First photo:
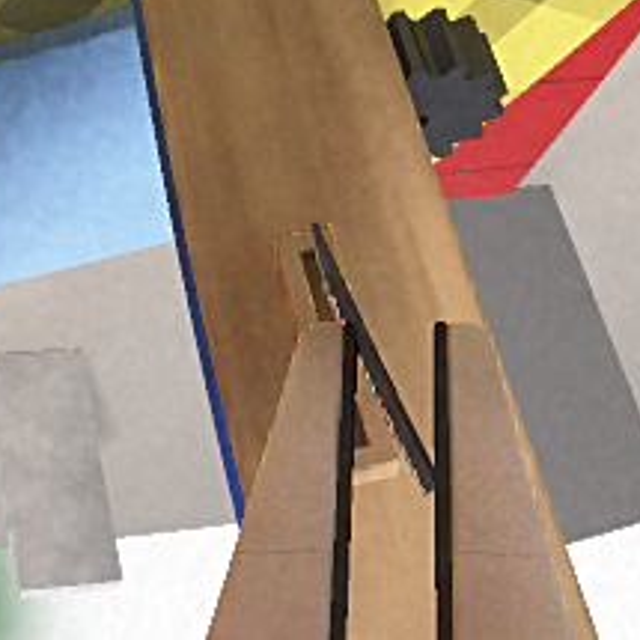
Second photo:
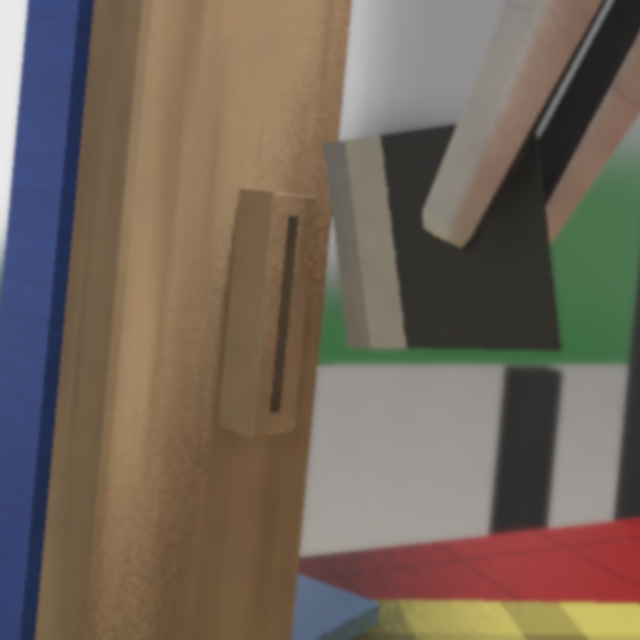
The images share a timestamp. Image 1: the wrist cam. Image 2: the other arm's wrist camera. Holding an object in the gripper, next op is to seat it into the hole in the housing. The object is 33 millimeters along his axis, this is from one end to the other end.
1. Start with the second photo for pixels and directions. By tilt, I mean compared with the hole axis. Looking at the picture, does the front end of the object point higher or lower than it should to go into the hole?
lower
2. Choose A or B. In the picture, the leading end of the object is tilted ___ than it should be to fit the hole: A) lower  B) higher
A
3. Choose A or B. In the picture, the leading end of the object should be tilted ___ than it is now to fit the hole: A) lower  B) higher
B
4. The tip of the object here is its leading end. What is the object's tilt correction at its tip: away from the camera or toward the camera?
The tip needs 5° away from the camera.
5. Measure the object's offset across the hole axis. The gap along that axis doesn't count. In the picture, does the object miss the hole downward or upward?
It misses upward in the picture.
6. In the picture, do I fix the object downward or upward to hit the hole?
Fix it downward in the picture.
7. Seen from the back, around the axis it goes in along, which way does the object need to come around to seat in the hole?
Clockwise
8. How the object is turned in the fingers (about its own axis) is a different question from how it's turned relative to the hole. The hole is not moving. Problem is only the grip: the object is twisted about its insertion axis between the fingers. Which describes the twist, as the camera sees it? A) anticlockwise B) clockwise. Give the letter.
A
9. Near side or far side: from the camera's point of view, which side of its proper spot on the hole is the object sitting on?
Near side
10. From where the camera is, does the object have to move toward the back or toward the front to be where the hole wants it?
back
